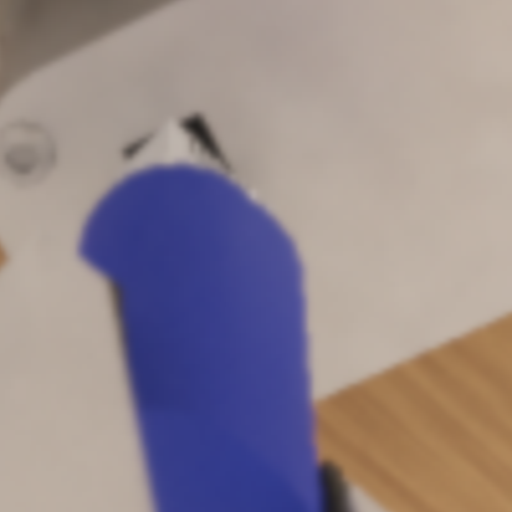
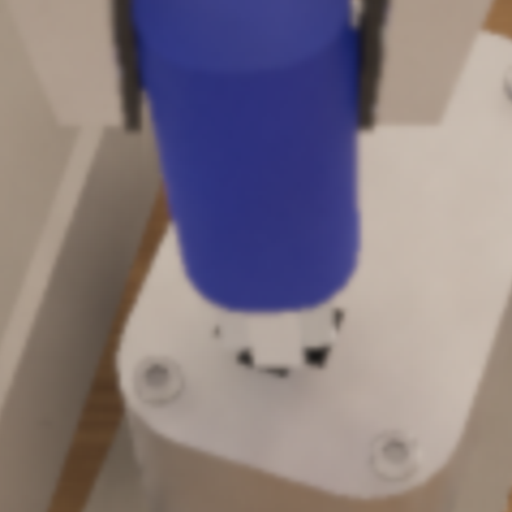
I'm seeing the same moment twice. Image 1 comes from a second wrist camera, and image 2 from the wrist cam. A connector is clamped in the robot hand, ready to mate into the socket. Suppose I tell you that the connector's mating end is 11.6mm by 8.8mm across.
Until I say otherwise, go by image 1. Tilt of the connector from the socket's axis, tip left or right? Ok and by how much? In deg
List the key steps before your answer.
Tip at [195, 193]
50 mm back along its center line: [179, 492]
If it were straight, that would be at [210, 500]
The difference has a component of 30.7 px left
At about 16.7 px/mm, that's 30.7 / 16.7 = 1.8 mm
Its rear end leans asin(1.8 / 50) = 2° that way, so its tip points right
=> Right, 2 degrees
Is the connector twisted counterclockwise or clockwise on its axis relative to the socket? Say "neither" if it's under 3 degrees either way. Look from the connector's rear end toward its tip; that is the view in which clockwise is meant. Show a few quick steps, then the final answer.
Across its tip, its midline runs from [142, 146] to [247, 238]
Matched to the socket, that would run from [162, 132] to [227, 252]
So it's rolled about 20° counterclockwise
=> Counterclockwise
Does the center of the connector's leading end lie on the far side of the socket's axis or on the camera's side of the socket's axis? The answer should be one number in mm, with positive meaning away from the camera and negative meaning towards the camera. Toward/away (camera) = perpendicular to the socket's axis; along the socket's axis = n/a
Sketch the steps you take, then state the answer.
Image 1: tip at [195, 193], socket at [194, 193]
Image 2: tip at [278, 319], socket at [279, 322]
Let g be the gap along the axis, d the offset away from image 1's camera, and s the offset to the right in image 1
s ≈ 0.1 mm
In image 1 it looks 0.0 mm out along the axis: 0.37 g + 0.93 d = 0.0
In image 2 it looks 0.3 mm out along the axis: 0.46 g - 0.63 d + 0.62 s = 0.3
Solving: g = 0.3 mm, d = -0.1 mm
=> -0.1
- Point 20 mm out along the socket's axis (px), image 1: [199, 294]
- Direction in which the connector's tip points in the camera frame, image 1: [0.02, -0.41, 0.91]
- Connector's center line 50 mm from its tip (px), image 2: [246, 33]
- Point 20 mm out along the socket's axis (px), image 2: [276, 223]
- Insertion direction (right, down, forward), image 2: [0.03, 0.41, 0.91]
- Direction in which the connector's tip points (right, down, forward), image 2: [0.07, 0.40, 0.92]
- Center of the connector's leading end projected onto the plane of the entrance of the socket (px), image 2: [278, 321]
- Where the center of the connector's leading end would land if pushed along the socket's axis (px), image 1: [195, 191]
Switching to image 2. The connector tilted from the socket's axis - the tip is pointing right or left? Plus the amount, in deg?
Right, 2 degrees
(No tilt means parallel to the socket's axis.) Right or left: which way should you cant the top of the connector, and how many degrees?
Right, 2 degrees
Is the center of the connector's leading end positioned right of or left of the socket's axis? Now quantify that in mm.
Left, 0.1 mm
